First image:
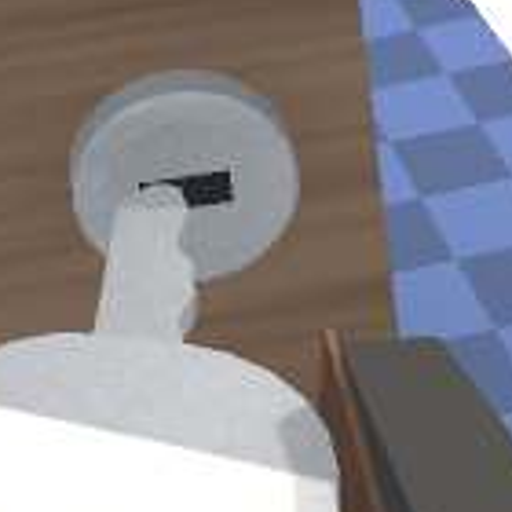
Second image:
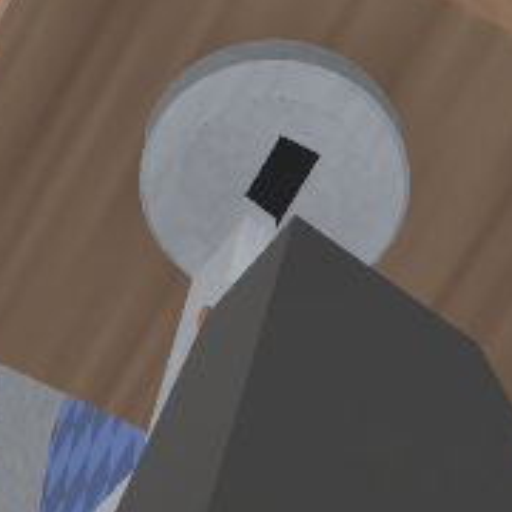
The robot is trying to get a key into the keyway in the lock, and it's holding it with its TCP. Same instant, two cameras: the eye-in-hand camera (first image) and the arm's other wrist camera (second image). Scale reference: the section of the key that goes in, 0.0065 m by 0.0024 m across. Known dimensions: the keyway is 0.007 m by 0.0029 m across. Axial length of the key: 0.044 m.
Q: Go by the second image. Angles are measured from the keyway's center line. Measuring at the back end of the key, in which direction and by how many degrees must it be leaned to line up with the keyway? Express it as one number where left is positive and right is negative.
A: -10°

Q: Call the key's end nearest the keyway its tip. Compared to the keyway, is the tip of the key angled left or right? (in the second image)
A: Right.

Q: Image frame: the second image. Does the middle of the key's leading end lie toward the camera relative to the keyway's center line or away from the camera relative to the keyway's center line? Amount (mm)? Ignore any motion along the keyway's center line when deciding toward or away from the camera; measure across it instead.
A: away, 1.0 mm

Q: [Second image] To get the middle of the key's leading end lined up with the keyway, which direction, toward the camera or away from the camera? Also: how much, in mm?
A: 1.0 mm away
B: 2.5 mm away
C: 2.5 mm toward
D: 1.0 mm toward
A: D

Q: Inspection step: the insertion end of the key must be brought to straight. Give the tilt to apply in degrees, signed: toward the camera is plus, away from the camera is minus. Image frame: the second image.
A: -6°

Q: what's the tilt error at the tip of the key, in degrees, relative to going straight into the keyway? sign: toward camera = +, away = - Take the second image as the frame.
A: +6°

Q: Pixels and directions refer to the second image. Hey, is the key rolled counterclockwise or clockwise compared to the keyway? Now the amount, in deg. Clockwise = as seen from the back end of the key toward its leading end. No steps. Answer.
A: clockwise, 10°

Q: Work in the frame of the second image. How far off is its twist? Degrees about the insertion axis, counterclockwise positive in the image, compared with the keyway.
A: -10

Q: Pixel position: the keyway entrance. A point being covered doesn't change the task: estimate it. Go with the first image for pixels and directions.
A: [186, 192]

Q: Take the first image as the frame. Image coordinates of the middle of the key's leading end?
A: [165, 199]

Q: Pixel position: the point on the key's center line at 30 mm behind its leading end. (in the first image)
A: [123, 481]

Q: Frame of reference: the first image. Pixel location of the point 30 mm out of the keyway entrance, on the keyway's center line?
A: [243, 500]

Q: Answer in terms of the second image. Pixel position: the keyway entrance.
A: [274, 188]

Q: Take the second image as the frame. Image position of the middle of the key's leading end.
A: [251, 216]

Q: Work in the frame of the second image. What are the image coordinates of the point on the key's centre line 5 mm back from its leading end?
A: [237, 271]

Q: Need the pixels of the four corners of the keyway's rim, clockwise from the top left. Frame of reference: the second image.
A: [280, 134], [321, 154], [268, 240], [228, 221]

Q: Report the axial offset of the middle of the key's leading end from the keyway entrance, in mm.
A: 1.5 mm

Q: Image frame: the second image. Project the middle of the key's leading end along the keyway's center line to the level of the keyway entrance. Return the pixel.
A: [251, 203]

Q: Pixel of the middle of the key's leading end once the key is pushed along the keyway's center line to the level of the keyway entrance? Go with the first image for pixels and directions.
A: [163, 186]

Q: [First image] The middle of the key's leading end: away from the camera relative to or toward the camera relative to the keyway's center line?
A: toward
